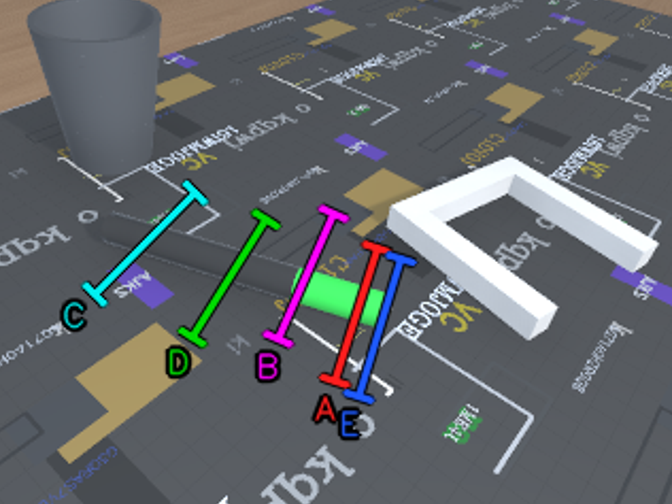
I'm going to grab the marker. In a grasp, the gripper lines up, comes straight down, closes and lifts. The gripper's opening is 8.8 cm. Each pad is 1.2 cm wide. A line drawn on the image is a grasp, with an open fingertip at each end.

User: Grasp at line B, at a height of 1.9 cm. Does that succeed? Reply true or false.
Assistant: false
